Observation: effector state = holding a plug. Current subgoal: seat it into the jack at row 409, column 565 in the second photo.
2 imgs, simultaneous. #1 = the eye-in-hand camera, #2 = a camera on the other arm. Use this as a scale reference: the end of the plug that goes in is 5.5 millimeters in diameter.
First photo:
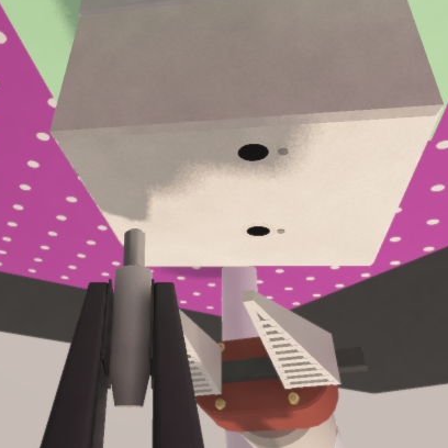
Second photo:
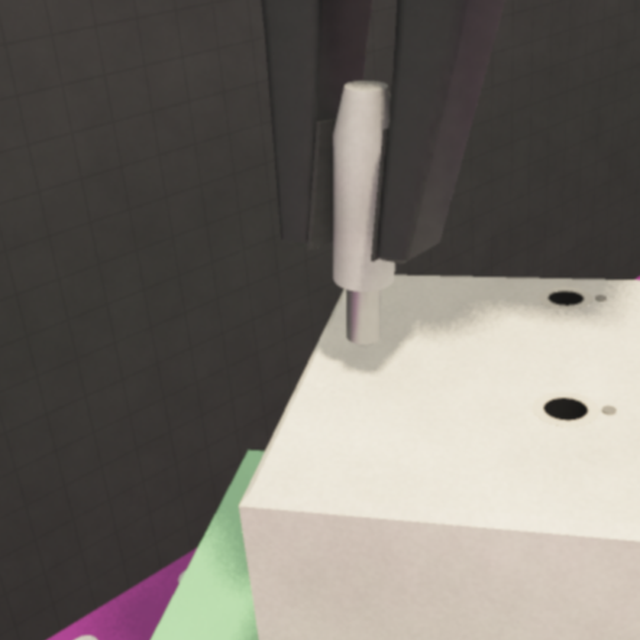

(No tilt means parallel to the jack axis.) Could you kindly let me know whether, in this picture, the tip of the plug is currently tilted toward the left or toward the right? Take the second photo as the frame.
The tip is tilted toward the left.
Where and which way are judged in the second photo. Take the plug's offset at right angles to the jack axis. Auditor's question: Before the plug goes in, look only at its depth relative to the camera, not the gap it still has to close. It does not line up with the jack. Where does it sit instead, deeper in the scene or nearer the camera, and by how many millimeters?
Deeper in the scene, 13.4 mm
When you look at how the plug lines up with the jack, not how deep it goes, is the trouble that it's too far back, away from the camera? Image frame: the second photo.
Yes
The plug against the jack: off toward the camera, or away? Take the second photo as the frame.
away
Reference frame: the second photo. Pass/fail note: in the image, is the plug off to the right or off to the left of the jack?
Off to the left
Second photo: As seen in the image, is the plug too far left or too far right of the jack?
Too far left
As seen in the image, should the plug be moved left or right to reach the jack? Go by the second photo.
Right
